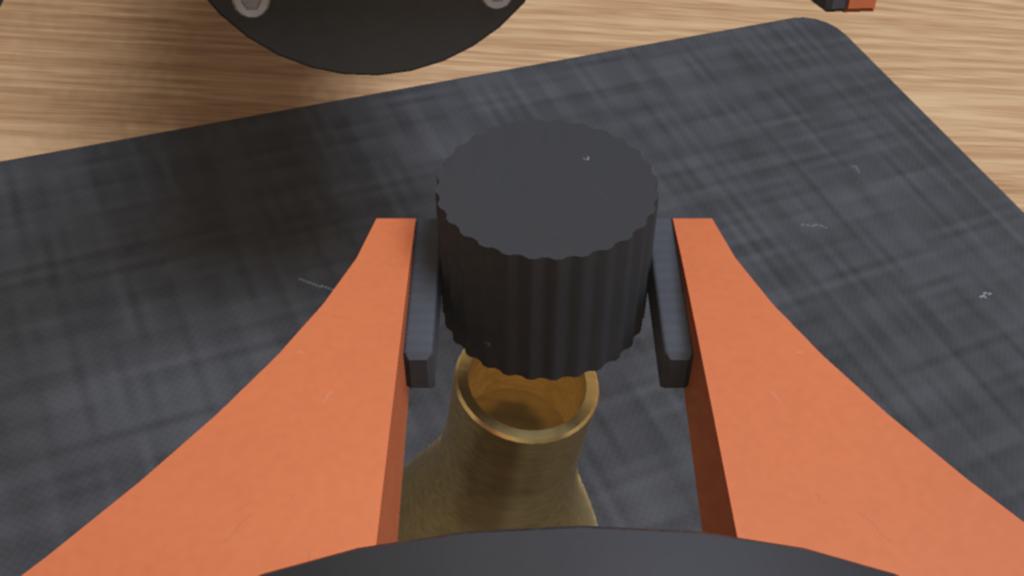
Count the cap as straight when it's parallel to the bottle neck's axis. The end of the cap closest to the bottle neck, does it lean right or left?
It leans right.
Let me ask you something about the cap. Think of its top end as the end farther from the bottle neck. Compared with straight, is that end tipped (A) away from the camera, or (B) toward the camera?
A
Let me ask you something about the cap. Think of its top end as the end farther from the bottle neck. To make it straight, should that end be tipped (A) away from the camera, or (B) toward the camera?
B
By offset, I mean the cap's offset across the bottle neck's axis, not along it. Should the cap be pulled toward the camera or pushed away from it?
pulled
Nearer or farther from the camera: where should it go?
nearer
